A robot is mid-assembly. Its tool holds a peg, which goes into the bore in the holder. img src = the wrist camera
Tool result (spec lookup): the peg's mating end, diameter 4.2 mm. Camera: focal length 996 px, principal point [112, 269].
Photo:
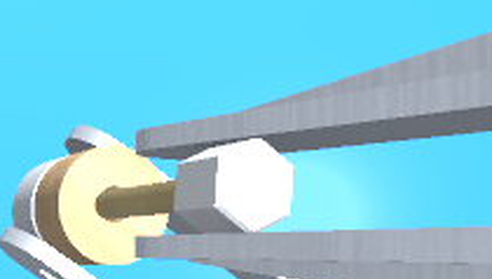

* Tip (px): [107, 205]
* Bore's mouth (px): [115, 205]
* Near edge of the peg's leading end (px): [94, 206]
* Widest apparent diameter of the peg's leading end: 29 px
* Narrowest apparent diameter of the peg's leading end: 26 px
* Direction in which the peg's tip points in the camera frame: [-0.39, -0.01, 0.92]
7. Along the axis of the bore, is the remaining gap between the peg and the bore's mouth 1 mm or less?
Yes
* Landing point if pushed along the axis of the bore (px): [107, 205]
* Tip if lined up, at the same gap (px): [115, 205]
